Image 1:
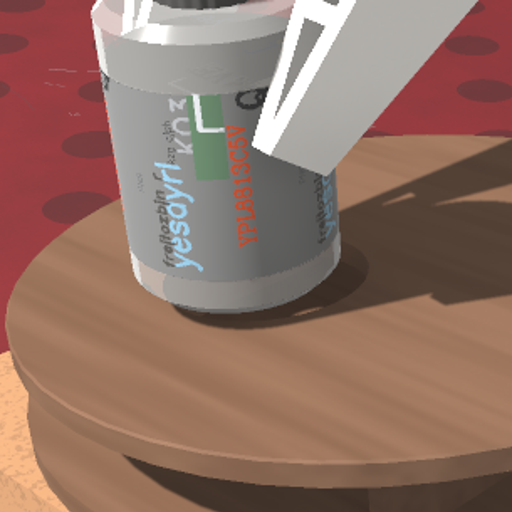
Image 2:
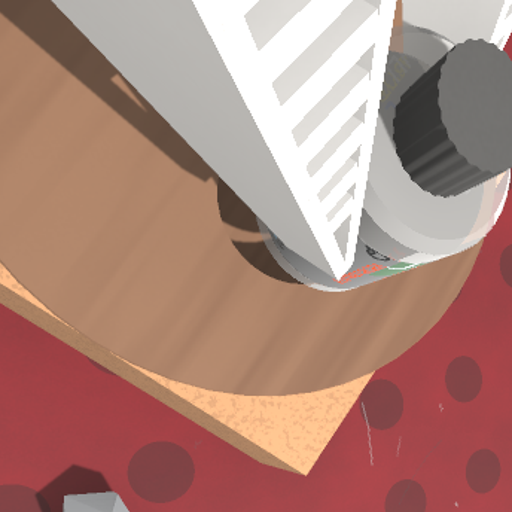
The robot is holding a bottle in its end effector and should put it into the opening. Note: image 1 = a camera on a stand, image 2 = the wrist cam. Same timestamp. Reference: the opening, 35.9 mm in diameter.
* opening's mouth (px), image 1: (266, 274)
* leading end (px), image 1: (238, 266)
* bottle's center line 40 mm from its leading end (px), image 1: (212, 35)
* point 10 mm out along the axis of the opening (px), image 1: (259, 220)
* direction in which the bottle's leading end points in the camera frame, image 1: [0.02, 0.81, 0.58]
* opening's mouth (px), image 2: (295, 206)
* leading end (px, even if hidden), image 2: (324, 217)
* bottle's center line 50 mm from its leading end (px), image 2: (450, 132)
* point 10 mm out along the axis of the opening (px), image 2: (307, 195)
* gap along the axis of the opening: 4.2 mm
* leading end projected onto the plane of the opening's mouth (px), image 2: (319, 221)
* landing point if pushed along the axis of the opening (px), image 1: (241, 288)
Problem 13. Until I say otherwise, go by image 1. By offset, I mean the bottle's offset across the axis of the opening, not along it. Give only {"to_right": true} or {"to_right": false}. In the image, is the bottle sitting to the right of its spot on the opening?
{"to_right": false}
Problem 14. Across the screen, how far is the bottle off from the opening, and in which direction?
4.5 mm to the left
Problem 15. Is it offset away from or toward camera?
Toward
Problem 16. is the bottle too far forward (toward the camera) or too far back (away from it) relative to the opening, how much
too far forward, 4.8 mm
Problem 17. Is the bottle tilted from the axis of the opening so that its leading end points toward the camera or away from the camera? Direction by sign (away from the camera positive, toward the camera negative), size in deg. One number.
5
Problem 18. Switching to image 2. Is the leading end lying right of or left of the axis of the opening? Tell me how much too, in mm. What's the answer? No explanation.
right, 5.9 mm
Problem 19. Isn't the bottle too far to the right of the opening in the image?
Yes
